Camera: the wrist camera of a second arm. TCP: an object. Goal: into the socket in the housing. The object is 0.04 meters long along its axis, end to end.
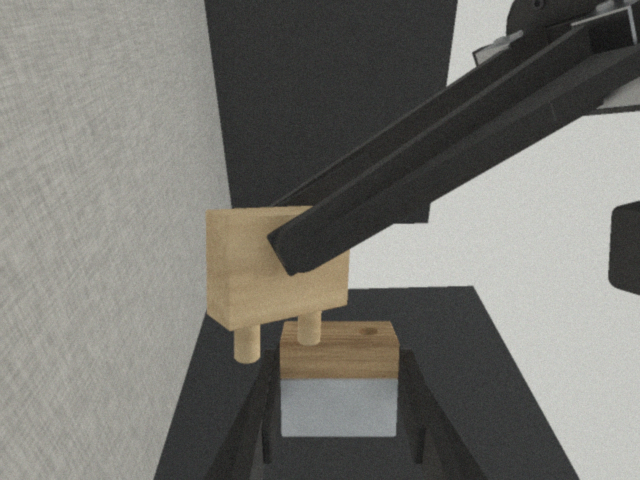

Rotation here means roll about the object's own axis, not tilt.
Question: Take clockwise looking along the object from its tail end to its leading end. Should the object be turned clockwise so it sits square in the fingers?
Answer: Yes

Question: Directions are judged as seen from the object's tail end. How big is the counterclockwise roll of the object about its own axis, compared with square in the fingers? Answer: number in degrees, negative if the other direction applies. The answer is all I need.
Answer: 16.8

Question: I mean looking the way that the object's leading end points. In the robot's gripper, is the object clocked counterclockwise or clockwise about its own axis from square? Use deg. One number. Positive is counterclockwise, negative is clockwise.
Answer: 16.8

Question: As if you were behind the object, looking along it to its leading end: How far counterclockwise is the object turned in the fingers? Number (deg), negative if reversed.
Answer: 16.8
